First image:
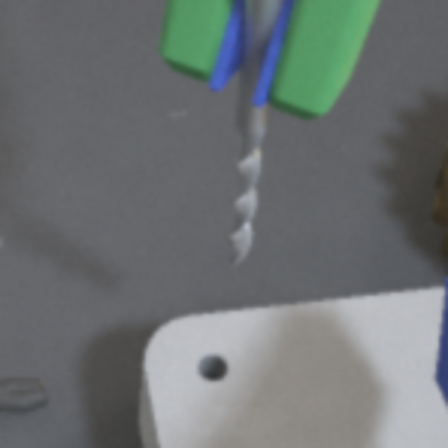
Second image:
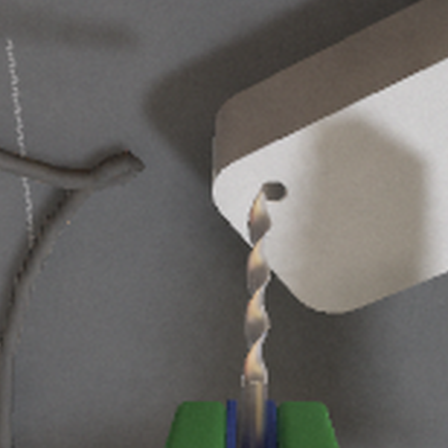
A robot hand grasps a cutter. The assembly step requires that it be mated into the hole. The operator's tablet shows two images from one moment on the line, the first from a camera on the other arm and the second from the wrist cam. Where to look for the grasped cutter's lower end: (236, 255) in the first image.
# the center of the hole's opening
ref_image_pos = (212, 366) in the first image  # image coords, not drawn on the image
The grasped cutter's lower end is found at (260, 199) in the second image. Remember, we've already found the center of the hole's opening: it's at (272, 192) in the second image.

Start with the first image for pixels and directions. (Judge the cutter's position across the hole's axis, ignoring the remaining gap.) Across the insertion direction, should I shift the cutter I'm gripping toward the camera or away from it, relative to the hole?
I should shift it toward the camera.
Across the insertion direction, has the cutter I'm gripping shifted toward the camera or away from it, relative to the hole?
It has shifted away from the camera.
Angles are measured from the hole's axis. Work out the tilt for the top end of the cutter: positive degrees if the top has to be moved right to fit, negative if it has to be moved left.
+2°
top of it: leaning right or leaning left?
left
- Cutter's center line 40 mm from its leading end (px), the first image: (256, 61)
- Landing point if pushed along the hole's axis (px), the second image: (261, 142)
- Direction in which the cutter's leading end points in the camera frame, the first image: [0.05, 0.44, 0.90]
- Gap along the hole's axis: 11.3 mm
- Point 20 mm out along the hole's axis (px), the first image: (229, 278)
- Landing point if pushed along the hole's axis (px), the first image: (227, 305)
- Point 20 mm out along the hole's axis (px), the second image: (272, 296)
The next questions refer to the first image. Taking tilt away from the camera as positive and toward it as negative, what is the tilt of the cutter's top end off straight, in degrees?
-6°
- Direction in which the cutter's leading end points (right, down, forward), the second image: [0.03, -0.86, 0.51]
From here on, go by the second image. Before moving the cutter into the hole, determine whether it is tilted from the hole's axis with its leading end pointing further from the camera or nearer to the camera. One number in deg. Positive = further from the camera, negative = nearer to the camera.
-7
